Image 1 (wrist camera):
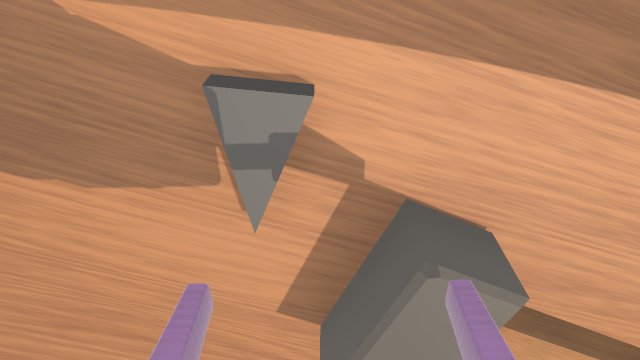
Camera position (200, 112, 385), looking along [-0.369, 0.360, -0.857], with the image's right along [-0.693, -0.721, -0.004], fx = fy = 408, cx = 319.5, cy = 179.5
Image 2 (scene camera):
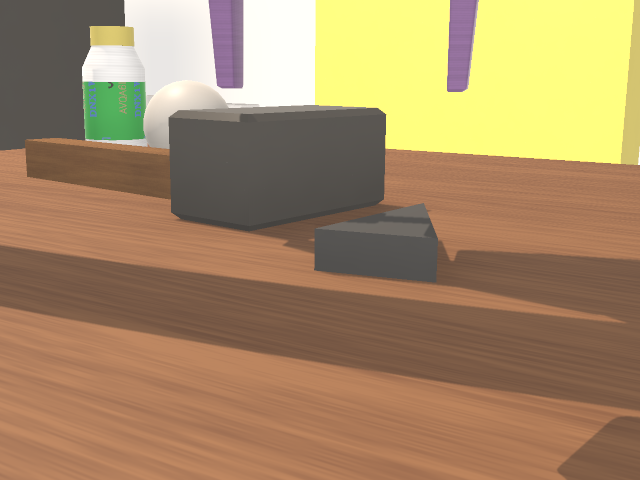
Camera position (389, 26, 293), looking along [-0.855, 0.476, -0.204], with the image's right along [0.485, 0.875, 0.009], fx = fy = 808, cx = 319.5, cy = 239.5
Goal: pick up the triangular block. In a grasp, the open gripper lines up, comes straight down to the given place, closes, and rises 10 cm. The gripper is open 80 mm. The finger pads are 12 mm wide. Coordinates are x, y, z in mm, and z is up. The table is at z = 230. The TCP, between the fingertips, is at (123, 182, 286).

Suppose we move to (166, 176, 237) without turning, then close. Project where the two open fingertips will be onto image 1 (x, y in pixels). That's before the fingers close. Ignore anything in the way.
(164, 139) and (365, 135)

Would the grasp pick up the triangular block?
Yes.

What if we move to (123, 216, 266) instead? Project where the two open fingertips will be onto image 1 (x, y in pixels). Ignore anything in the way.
(171, 297) and (364, 294)

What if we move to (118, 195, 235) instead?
(229, 231) and (401, 228)
